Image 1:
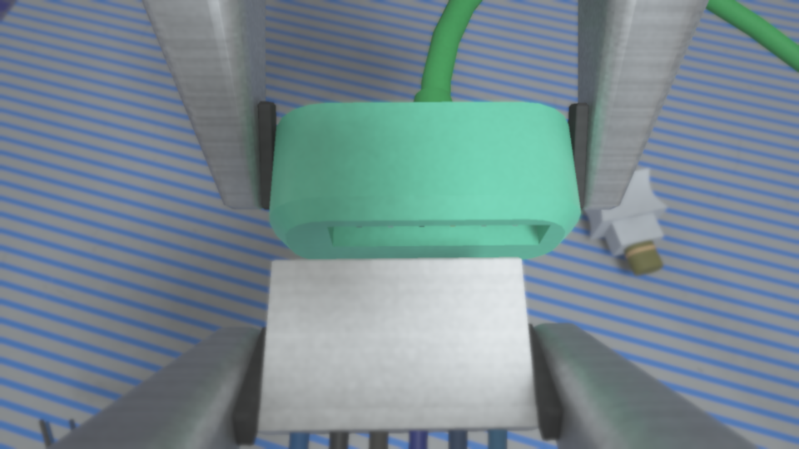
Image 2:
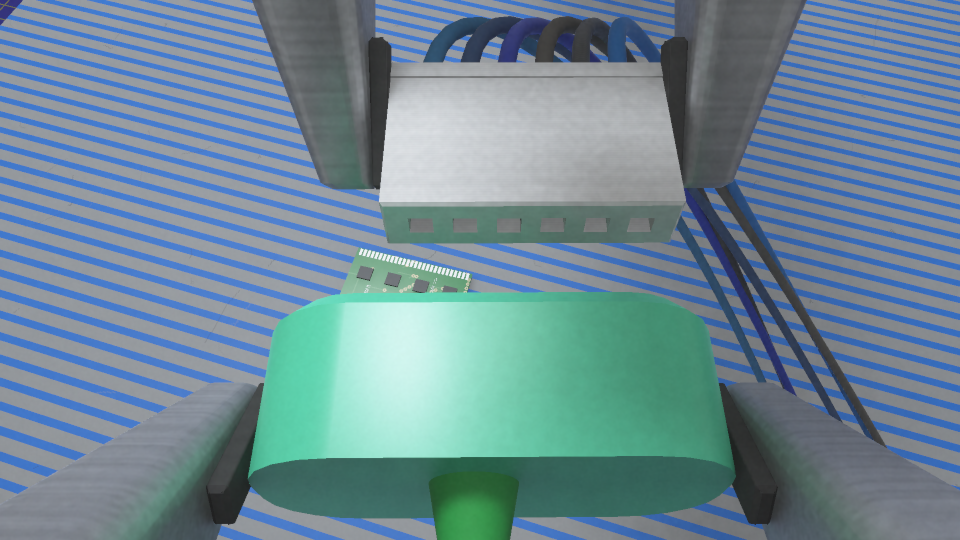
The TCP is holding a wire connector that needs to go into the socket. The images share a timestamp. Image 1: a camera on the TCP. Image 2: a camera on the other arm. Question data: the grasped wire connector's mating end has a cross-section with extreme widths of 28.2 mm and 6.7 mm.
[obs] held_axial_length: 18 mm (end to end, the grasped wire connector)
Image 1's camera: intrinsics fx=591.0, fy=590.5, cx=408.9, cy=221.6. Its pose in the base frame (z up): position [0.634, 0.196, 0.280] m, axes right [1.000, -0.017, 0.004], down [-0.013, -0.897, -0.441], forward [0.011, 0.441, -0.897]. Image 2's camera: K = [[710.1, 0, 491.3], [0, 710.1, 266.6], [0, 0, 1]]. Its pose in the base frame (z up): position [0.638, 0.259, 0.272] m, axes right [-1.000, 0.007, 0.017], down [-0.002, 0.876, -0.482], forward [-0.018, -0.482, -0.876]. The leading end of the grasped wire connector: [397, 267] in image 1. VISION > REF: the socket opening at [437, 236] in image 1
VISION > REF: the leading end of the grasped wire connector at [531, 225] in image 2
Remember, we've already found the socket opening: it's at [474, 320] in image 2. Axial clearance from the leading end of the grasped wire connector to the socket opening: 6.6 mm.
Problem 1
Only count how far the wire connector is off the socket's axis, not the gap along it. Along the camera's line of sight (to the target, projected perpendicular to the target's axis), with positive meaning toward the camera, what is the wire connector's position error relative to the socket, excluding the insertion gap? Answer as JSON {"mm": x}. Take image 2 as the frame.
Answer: {"mm": 6.7}
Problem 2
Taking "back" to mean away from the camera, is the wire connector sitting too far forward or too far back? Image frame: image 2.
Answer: too far forward
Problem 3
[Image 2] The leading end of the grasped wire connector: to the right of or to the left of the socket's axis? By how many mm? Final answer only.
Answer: 5.6 mm right
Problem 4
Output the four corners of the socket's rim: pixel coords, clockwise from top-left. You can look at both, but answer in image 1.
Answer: [327, 226], [550, 224], [538, 244], [332, 246]
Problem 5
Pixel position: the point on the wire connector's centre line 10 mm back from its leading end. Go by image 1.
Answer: [398, 352]
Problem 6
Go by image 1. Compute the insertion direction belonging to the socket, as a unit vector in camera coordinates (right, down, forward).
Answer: [-0.02, -0.92, 0.39]
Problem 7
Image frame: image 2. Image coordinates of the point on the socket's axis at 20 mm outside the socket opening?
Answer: [475, 163]
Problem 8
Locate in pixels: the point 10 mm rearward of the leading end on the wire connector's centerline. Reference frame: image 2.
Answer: [527, 145]
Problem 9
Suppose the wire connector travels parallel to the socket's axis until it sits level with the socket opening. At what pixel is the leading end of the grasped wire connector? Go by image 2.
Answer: [533, 285]
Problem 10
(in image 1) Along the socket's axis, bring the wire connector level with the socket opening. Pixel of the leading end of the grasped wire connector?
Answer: [396, 216]
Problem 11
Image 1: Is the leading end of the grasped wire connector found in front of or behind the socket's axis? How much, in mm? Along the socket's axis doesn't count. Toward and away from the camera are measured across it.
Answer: 7.0 mm in front
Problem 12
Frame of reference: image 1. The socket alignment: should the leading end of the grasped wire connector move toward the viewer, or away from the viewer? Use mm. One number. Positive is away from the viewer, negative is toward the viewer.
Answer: 7.0
